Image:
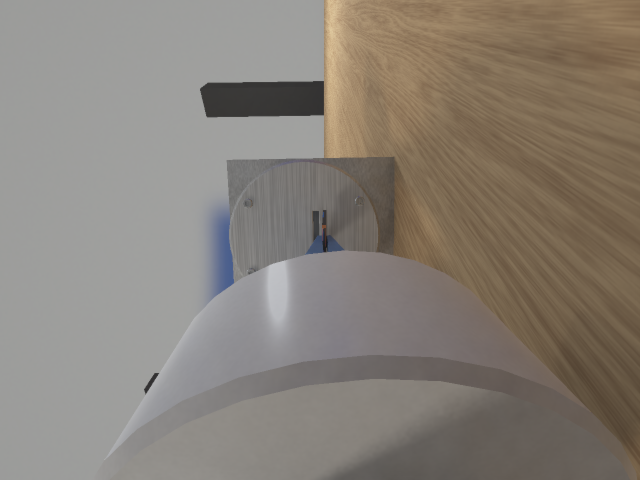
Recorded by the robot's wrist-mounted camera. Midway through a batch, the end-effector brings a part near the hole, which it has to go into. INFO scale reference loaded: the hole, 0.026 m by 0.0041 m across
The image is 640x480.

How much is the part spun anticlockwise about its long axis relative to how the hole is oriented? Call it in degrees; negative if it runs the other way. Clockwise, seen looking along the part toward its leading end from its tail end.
0
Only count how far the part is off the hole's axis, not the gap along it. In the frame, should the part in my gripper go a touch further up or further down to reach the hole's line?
down
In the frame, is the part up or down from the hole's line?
It's up from the line in the frame.
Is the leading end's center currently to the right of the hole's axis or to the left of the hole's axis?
Right
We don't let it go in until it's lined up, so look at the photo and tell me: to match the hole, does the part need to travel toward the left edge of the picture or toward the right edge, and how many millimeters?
Toward the left edge, 5.6 mm
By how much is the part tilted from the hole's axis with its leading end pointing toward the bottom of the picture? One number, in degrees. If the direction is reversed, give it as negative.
-17
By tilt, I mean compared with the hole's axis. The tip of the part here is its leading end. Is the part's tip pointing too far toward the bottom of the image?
No
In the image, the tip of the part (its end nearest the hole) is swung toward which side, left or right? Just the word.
right
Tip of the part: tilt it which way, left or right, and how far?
3° to the left
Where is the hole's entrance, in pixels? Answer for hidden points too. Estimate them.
(316,230)
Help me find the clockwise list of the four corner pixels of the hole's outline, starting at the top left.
(312,211), (319,210), (319,248), (313,249)
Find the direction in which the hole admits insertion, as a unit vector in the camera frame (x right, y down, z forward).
[-0.02, -0.13, 0.99]
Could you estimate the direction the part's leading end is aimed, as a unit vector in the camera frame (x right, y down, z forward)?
[0.03, -0.40, 0.91]
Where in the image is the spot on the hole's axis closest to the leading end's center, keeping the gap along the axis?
(316,230)
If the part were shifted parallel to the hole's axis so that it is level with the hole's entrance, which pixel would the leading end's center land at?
(324,226)
